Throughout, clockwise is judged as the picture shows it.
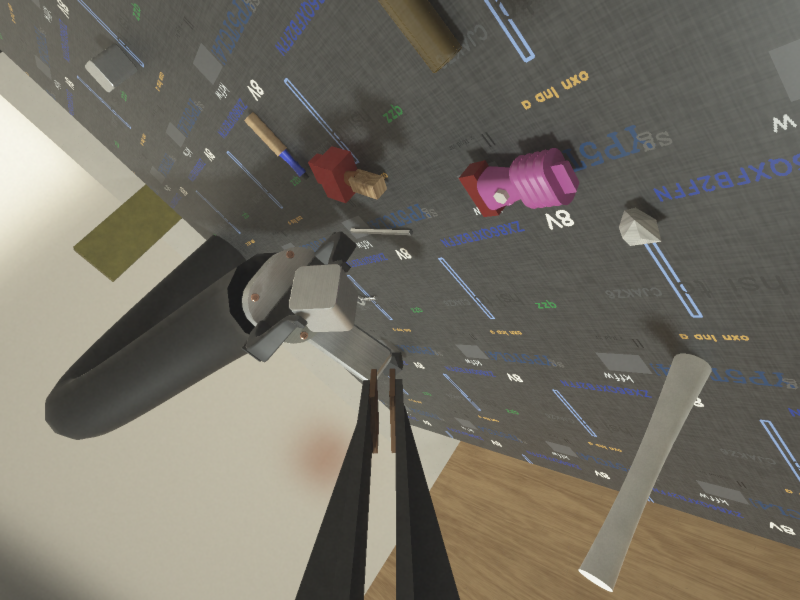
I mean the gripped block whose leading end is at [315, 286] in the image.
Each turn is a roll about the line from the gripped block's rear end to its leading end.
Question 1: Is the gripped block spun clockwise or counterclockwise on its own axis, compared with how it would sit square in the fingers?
counterclockwise
